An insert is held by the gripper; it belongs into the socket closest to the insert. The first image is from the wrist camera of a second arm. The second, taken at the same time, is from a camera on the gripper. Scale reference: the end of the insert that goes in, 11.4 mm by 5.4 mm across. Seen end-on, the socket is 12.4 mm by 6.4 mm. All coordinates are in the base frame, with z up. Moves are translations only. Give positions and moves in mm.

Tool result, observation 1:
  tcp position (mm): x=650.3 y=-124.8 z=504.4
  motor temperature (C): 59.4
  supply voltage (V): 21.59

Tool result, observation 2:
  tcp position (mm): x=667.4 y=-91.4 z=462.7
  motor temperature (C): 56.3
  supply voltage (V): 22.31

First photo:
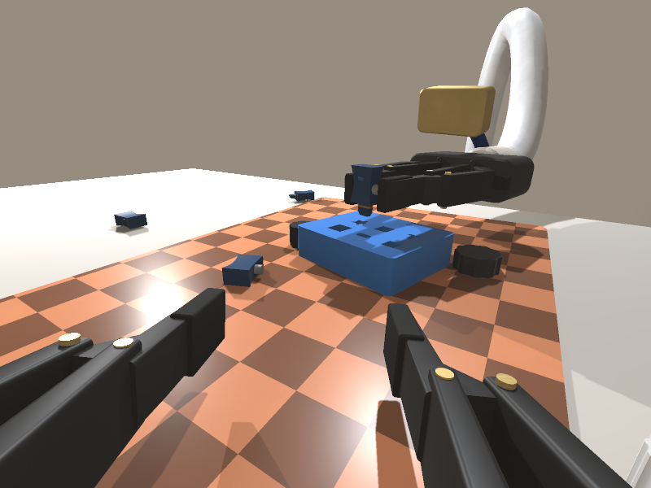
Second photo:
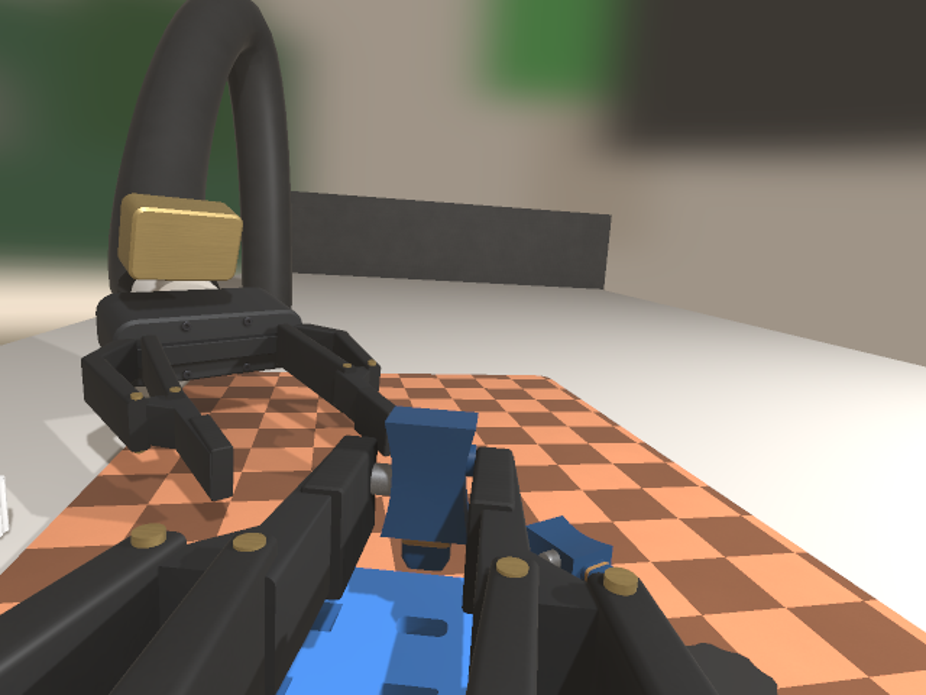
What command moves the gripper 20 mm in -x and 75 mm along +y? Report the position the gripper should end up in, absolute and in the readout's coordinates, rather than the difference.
x=647.4 y=-16.4 z=462.7
